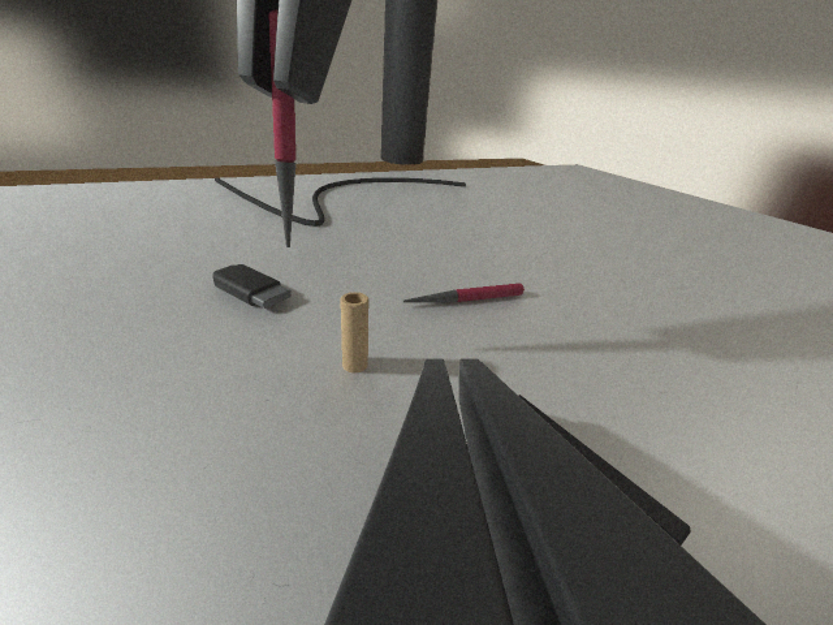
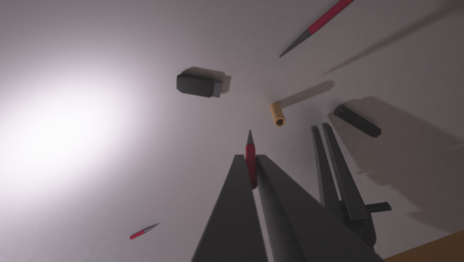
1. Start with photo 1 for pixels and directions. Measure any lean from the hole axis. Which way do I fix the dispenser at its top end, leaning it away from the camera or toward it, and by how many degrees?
Toward the camera, 9°
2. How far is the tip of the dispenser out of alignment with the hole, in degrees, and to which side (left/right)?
3 degrees, left
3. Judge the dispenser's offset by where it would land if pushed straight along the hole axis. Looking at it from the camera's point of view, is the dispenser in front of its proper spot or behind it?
behind
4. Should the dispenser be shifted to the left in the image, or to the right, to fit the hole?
It should be shifted to the right.
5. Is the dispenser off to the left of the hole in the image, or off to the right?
It's off to the left.
